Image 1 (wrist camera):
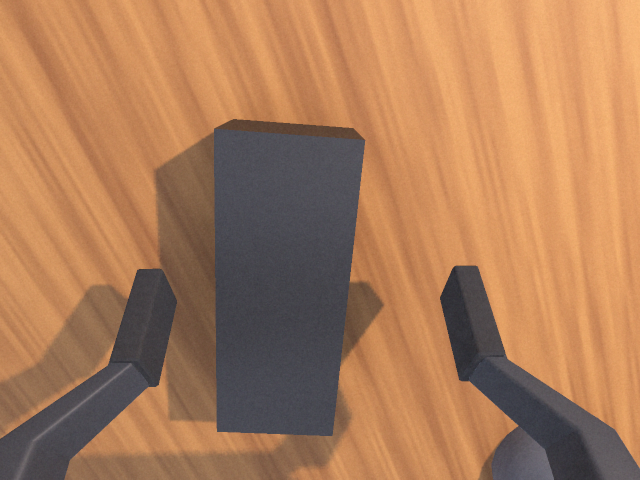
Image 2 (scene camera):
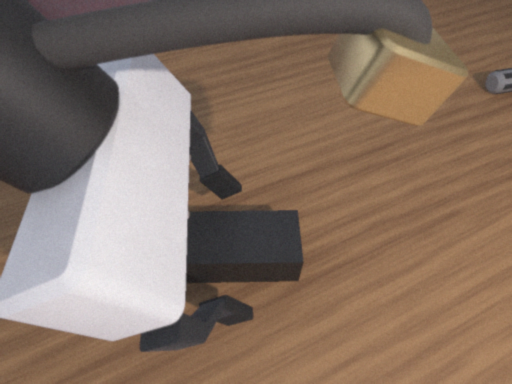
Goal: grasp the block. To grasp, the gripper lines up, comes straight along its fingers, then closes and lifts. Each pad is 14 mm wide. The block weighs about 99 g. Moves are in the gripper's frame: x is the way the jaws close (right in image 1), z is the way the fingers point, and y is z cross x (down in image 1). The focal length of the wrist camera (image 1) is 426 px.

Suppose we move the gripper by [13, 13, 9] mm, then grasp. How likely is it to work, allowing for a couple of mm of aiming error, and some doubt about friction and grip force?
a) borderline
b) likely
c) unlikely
a

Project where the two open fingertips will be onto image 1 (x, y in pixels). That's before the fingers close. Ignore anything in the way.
[226, 282] and [468, 280]

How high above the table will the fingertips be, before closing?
15 mm

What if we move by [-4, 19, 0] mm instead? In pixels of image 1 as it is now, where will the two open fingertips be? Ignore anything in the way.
[172, 318] and [418, 315]
